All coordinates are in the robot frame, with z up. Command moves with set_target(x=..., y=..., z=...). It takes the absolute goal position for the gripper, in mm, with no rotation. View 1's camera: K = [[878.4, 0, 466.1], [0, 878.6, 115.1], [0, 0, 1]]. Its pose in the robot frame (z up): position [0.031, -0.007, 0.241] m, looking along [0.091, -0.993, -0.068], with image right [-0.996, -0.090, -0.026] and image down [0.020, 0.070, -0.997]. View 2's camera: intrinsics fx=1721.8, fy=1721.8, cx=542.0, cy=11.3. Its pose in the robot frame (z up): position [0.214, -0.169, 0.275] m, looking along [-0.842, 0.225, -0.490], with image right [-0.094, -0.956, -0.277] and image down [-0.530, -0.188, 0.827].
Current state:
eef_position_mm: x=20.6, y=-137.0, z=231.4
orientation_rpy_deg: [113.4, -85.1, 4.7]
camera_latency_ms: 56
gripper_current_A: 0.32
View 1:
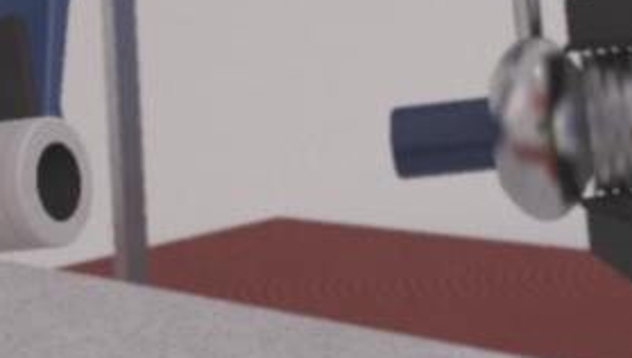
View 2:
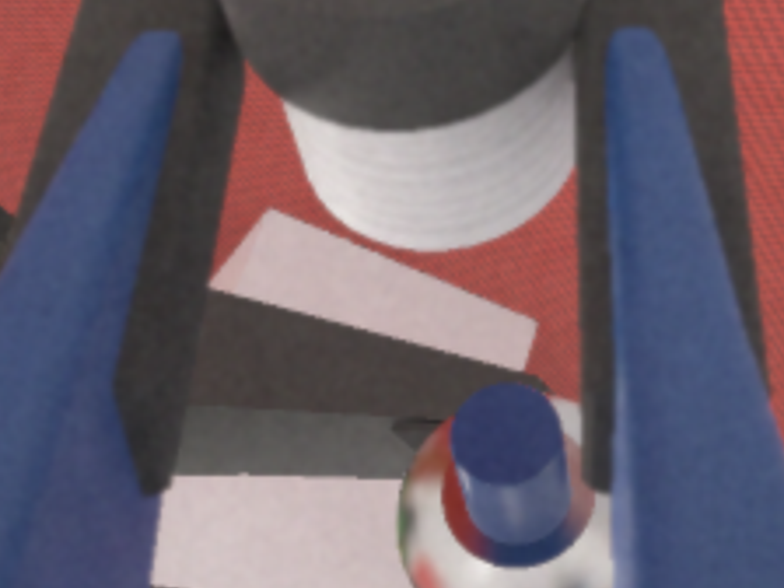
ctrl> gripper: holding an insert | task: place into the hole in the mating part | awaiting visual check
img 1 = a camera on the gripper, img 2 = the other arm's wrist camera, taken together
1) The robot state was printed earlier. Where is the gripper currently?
x=20.6, y=-137.0, z=231.4
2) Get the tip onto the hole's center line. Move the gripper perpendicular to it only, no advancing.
set_target(x=20.6, y=-137.0, z=230.9)
